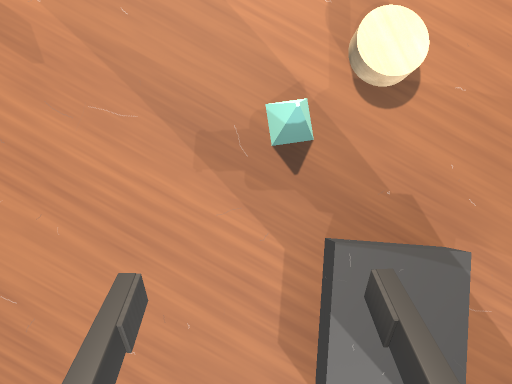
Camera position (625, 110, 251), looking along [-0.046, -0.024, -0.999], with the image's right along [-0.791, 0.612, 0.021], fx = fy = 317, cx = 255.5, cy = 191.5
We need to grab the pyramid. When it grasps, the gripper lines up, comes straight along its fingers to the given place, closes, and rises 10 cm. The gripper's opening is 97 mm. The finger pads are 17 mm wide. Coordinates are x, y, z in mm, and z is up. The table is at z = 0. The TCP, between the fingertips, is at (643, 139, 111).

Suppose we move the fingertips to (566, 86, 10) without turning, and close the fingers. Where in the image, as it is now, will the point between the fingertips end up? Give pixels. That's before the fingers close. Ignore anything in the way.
(290, 135)

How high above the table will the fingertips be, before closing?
10 mm

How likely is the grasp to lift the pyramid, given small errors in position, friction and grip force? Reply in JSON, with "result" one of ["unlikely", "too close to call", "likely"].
{"result": "too close to call"}

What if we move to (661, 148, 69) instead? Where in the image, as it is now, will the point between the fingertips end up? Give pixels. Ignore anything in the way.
(240, 300)

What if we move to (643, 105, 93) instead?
(214, 222)
